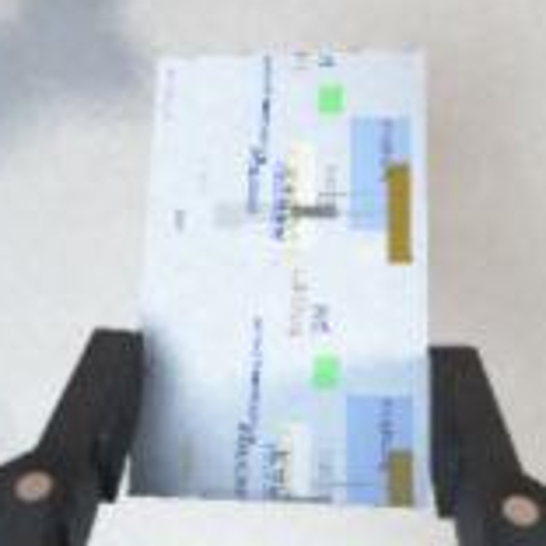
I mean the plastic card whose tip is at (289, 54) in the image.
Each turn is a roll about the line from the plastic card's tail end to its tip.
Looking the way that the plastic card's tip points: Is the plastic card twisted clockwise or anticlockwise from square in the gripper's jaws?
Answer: anticlockwise
